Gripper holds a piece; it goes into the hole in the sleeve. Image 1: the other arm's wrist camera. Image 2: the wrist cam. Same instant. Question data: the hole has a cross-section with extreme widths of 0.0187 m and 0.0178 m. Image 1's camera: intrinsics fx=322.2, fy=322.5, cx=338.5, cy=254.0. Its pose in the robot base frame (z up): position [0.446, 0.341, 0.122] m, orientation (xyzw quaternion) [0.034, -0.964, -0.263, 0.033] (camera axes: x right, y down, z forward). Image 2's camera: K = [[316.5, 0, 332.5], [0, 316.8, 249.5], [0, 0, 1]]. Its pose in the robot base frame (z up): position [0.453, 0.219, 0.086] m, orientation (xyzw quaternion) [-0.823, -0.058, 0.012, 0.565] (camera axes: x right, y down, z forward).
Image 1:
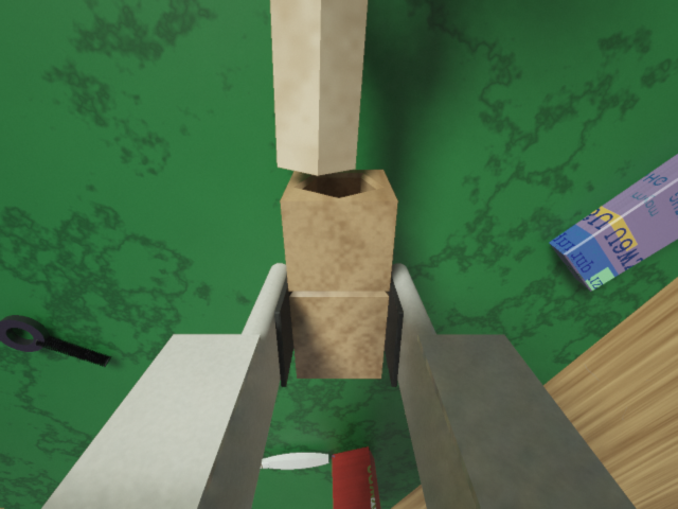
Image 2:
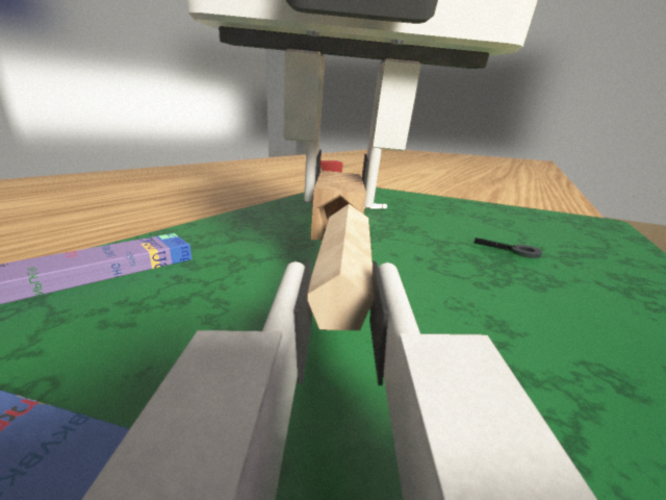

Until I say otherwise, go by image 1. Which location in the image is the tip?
(316, 164)

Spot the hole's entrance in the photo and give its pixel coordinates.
(339, 182)

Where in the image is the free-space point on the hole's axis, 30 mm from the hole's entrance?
(339, 32)

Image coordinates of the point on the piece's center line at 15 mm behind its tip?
(317, 94)

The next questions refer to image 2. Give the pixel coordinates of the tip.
(348, 223)

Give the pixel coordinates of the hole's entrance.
(337, 217)

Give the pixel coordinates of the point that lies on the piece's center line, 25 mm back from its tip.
(346, 243)

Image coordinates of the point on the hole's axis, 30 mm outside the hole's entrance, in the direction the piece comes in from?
(336, 239)

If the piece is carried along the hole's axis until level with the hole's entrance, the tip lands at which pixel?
(348, 221)

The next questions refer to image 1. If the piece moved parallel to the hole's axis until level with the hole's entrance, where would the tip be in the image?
(317, 181)

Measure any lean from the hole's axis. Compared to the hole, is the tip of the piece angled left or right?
Left.

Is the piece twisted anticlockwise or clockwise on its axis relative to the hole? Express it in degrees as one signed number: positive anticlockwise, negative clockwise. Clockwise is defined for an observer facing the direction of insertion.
5

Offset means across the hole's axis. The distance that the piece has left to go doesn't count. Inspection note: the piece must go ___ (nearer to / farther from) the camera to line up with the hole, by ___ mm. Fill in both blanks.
Nearer to, 1.7 mm

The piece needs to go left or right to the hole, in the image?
Right

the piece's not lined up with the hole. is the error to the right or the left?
to the left
